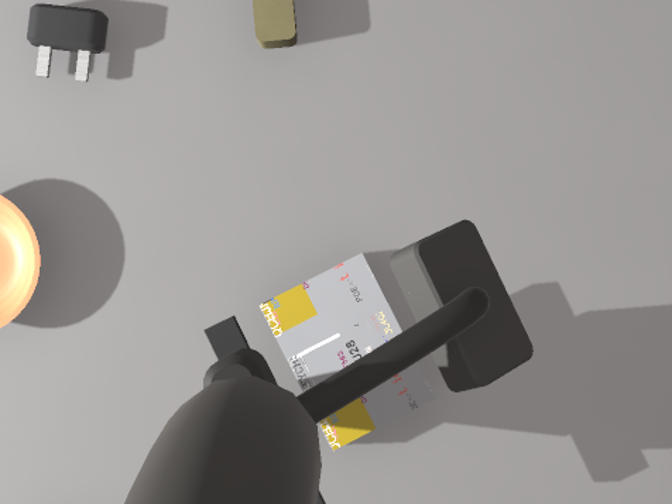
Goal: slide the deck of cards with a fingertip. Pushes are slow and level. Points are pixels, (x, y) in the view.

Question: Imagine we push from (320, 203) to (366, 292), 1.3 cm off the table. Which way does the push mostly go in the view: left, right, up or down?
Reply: down

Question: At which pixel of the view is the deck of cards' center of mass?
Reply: (347, 350)

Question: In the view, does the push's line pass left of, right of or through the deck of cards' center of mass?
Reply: Right of it

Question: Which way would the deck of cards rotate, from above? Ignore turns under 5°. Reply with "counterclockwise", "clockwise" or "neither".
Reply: clockwise
